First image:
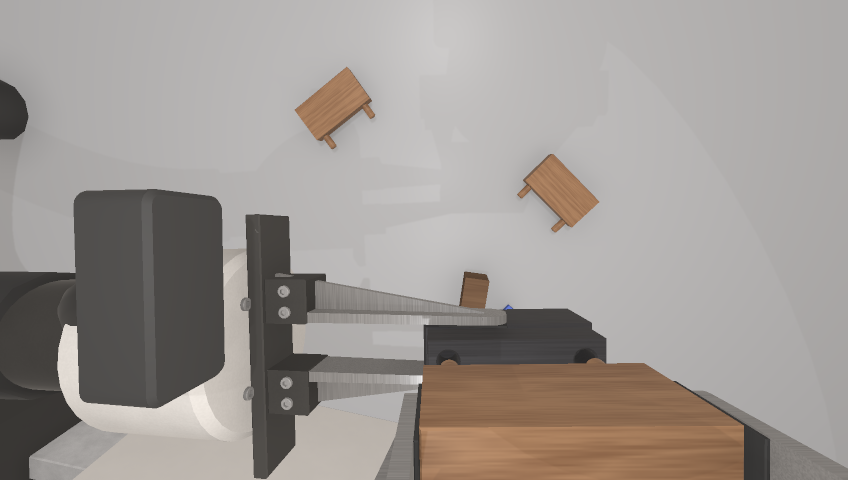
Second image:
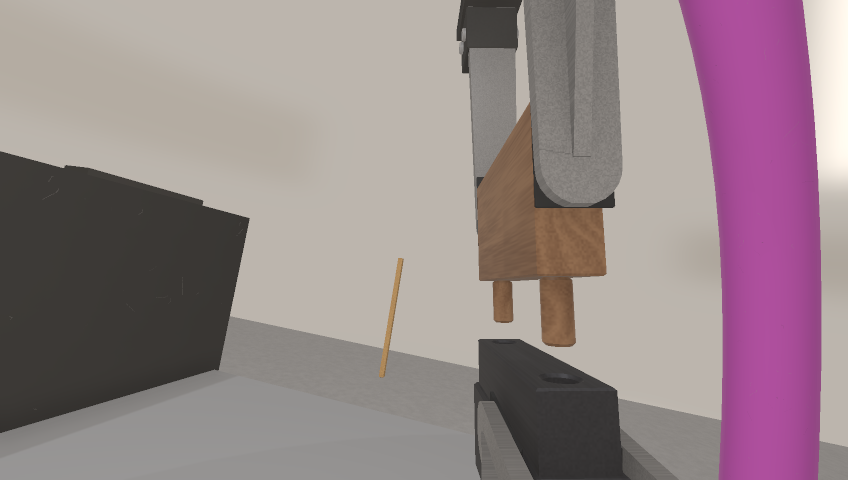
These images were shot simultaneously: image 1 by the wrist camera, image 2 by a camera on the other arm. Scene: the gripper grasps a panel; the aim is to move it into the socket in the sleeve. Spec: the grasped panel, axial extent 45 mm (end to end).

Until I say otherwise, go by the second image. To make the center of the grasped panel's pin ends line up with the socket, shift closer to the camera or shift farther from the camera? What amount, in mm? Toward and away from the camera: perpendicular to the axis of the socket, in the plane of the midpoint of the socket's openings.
0.0 mm
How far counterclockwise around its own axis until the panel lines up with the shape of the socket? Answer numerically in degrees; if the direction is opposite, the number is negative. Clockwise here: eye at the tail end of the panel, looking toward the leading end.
0
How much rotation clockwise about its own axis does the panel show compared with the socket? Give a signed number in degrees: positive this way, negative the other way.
0
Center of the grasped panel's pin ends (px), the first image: [521, 367]
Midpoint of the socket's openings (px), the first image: [516, 360]
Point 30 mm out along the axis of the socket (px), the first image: [545, 404]
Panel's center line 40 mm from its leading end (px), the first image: [569, 443]
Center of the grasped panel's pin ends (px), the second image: [524, 330]
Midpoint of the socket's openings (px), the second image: [525, 355]
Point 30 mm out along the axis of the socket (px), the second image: [520, 236]
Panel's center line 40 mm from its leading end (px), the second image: [518, 177]
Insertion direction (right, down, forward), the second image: [0.00, 0.99, -0.13]
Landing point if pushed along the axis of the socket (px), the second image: [525, 355]
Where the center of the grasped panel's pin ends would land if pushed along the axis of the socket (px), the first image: [516, 360]
